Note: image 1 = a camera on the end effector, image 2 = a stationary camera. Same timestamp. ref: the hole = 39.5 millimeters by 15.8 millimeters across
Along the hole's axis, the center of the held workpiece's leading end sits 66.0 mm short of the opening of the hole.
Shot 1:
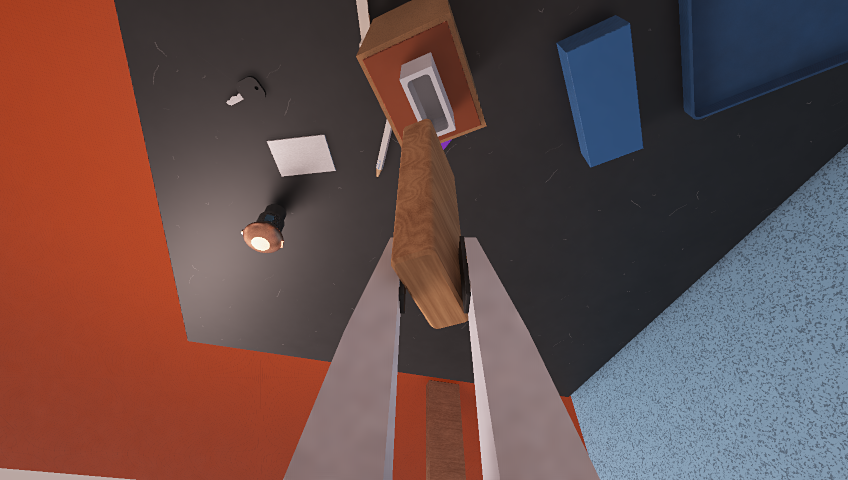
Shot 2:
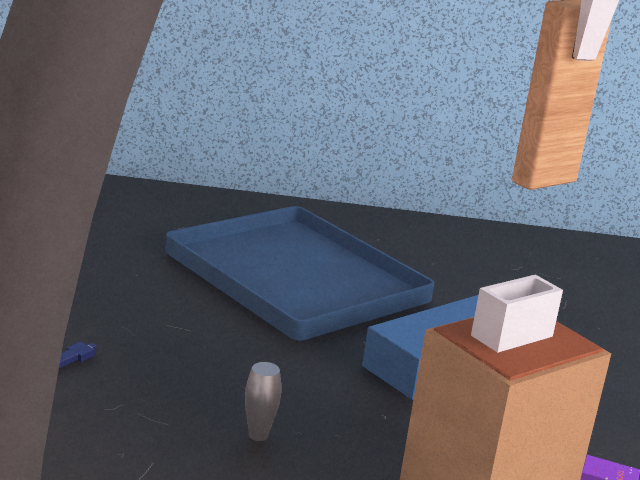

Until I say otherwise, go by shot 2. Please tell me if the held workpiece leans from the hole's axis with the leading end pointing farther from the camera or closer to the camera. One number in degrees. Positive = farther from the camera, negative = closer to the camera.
0

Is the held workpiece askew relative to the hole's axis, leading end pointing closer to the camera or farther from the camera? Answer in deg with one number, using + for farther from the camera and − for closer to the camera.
0

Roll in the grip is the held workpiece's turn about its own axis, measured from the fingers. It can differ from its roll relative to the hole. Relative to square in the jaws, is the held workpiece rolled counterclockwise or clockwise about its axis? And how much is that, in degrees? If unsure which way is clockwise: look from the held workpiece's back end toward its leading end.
Counterclockwise, 22°
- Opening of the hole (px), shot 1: [428, 106]
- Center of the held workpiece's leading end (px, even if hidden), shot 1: [429, 153]
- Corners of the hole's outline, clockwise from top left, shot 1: [405, 82], [428, 72], [449, 127], [428, 135]
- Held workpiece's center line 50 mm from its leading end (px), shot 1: [431, 209]
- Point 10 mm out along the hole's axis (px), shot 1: [428, 112]
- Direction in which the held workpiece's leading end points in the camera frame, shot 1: [0.00, -0.66, 0.76]
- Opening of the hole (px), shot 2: [521, 289]
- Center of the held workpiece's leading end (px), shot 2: [543, 181]
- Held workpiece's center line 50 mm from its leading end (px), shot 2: [561, 94]
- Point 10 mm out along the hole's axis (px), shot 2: [525, 273]
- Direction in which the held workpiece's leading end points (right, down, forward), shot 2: [-0.11, 0.91, 0.39]
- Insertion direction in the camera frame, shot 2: [-0.12, 0.91, 0.39]
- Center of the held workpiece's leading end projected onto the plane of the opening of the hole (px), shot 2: [521, 289]
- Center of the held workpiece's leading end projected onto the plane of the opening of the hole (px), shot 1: [428, 106]
